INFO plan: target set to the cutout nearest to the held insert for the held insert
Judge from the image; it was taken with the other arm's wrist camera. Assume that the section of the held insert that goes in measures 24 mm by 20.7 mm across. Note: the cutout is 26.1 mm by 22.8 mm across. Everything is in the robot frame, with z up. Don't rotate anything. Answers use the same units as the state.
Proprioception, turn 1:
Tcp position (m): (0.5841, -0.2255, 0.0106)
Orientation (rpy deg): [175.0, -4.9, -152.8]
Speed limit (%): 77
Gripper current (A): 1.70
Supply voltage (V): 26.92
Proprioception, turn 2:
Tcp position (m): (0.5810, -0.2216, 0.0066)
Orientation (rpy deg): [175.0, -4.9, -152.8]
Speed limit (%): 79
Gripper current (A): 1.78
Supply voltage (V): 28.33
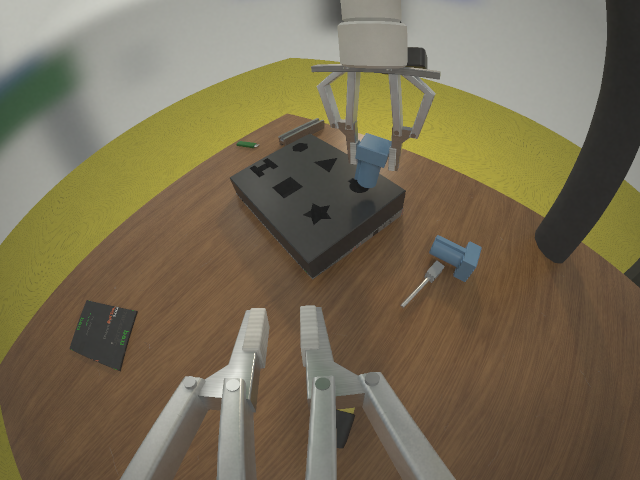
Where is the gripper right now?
(0.5810, -0.2216, 0.0066)
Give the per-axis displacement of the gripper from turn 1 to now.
(-0.0031, 0.0039, -0.0040)
